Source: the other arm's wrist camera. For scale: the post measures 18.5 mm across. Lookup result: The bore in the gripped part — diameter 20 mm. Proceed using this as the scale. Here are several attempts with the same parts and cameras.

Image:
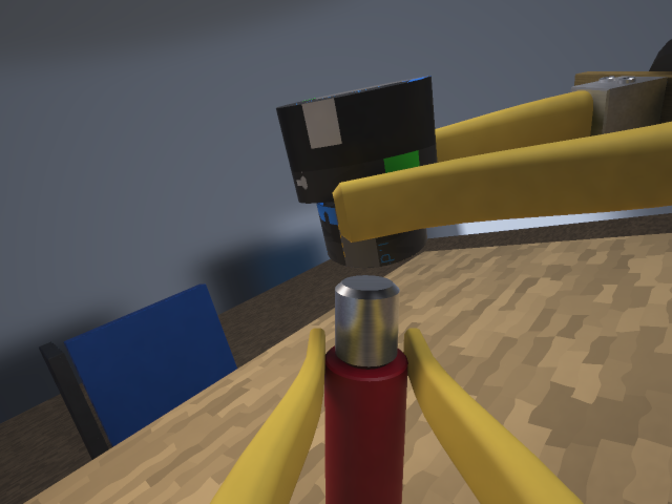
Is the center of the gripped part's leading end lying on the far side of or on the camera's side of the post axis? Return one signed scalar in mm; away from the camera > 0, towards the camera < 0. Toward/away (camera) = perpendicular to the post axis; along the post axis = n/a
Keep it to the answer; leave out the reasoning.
-1.2

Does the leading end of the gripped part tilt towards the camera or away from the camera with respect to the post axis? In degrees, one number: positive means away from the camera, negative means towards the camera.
14.8
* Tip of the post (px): [367, 282]

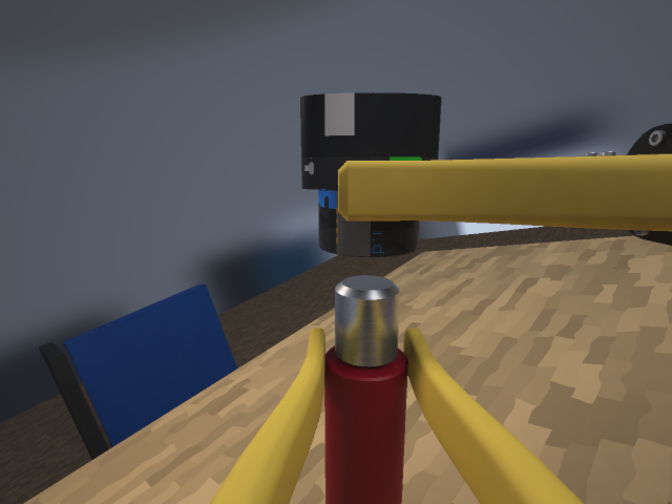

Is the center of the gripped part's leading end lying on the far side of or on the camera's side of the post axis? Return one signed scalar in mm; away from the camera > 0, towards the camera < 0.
0.0

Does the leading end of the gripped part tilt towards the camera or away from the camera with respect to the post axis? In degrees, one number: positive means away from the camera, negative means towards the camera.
0.0
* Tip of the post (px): [367, 282]

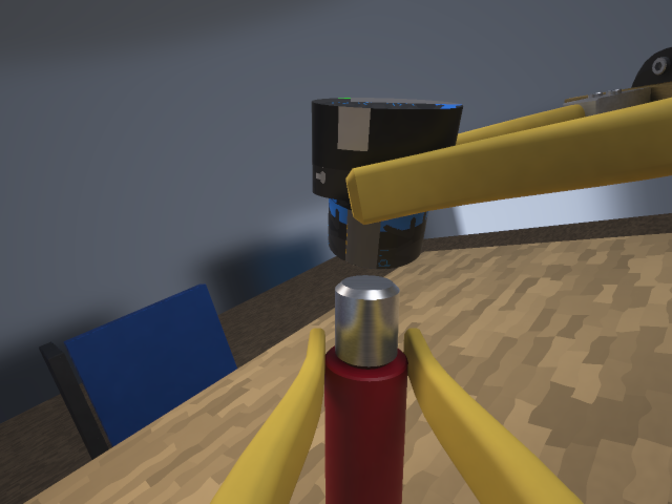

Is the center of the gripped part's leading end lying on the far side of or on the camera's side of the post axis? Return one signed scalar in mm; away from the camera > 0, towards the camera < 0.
6.0

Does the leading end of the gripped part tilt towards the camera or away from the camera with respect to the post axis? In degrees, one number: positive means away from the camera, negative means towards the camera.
19.6
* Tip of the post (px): [367, 282]

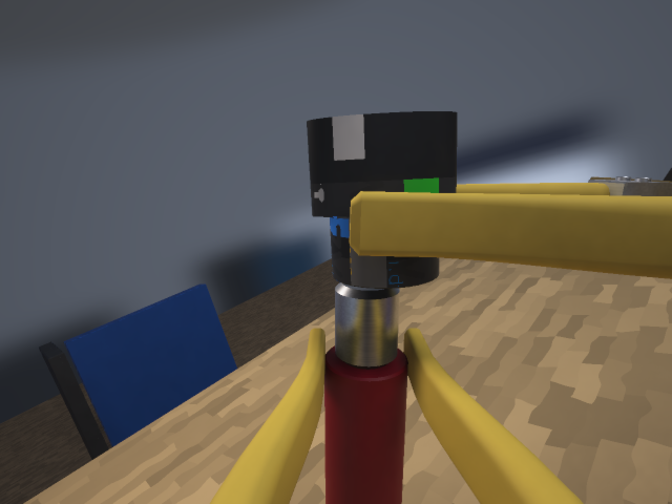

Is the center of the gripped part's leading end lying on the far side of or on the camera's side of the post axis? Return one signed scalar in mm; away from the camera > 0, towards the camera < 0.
-7.7

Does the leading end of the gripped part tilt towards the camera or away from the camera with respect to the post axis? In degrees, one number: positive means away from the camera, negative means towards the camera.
-1.2
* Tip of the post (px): [367, 282]

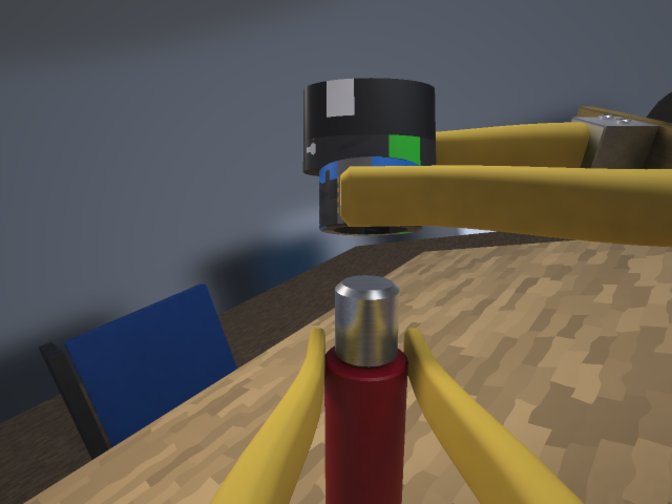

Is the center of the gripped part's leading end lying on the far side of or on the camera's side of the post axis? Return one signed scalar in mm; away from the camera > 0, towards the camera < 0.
-2.4

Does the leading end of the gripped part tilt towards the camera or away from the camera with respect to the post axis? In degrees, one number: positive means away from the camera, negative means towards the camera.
-16.1
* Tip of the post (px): [367, 282]

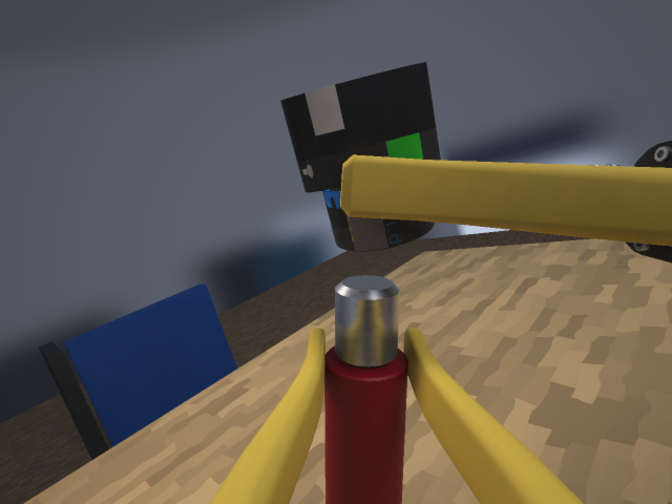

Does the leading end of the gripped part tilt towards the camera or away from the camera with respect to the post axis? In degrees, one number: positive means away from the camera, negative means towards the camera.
8.6
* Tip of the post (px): [367, 282]

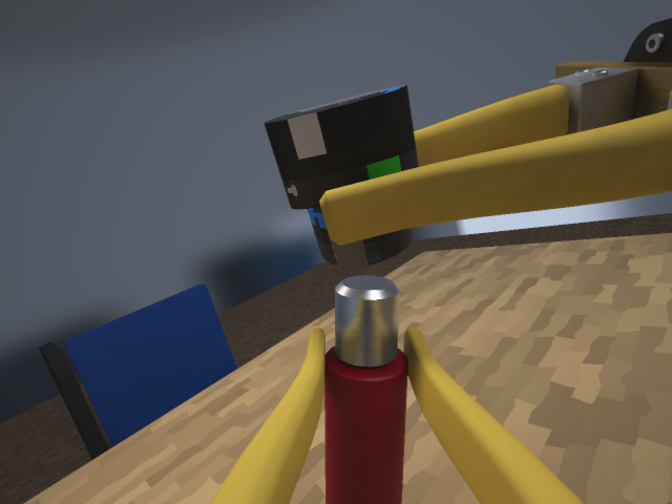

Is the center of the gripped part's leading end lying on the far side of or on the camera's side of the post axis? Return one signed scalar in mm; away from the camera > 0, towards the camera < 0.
5.3

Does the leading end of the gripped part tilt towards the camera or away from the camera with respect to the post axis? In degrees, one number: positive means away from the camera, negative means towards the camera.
16.6
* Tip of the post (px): [367, 282]

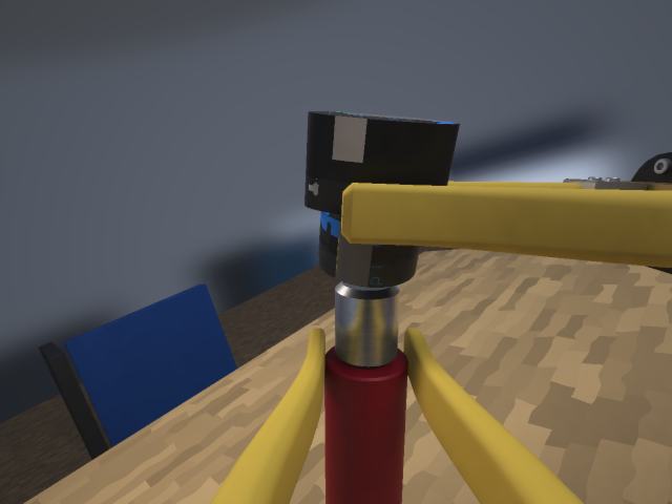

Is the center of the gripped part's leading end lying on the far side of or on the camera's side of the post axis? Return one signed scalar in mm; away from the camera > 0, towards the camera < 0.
-0.1

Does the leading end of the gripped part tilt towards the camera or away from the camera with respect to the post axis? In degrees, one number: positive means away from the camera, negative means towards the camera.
12.1
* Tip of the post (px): [367, 282]
